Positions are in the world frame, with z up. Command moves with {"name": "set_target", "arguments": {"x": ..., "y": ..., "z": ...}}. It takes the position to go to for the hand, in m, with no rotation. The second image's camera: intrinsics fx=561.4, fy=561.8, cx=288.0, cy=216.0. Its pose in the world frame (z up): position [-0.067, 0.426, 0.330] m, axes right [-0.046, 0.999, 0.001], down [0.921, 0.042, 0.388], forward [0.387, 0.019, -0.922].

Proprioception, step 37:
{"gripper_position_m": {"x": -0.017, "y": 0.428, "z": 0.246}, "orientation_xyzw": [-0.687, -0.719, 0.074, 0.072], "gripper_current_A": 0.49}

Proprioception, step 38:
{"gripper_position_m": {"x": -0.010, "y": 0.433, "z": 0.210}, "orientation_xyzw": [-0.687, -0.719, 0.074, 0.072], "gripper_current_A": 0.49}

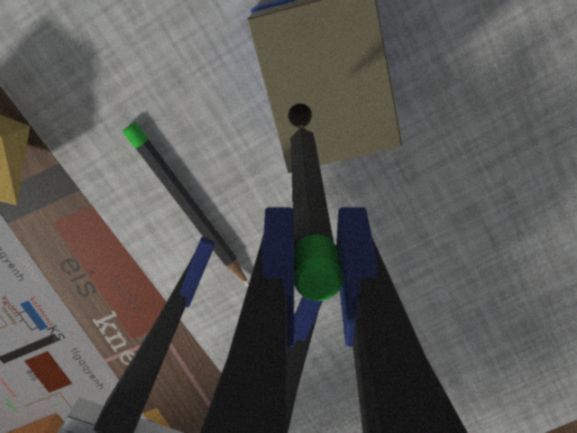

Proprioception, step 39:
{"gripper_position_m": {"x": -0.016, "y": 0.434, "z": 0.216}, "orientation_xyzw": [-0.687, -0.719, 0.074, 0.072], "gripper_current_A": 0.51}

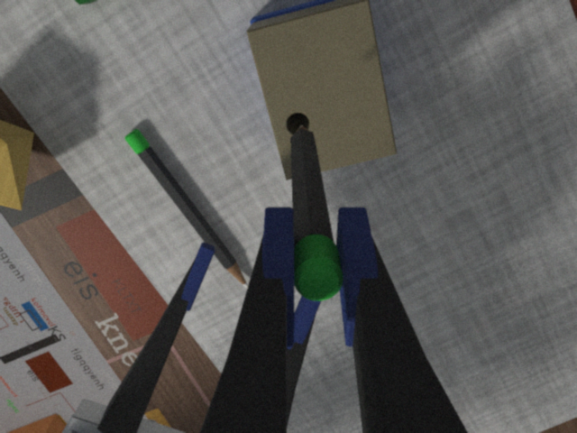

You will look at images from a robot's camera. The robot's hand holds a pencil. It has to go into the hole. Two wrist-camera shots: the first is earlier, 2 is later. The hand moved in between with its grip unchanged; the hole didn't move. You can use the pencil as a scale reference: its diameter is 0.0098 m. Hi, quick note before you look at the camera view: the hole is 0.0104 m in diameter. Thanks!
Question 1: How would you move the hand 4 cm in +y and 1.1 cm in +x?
{"name": "set_target", "arguments": {"x": -0.005, "y": 0.474, "z": 0.216}}
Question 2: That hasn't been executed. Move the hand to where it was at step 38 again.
{"name": "set_target", "arguments": {"x": -0.010, "y": 0.433, "z": 0.210}}
